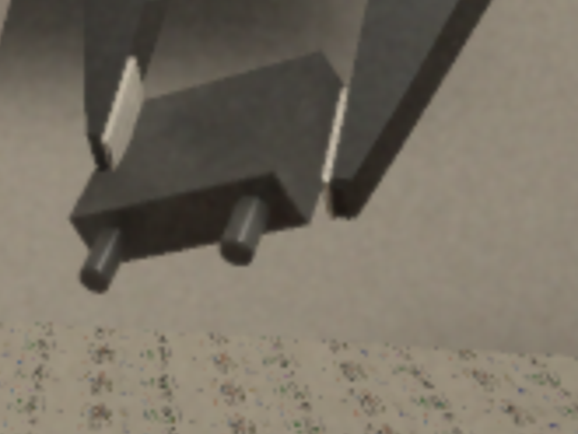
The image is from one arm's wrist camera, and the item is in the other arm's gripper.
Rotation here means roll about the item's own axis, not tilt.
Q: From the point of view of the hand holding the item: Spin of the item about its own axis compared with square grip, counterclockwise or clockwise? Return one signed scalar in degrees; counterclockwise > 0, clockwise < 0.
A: -28
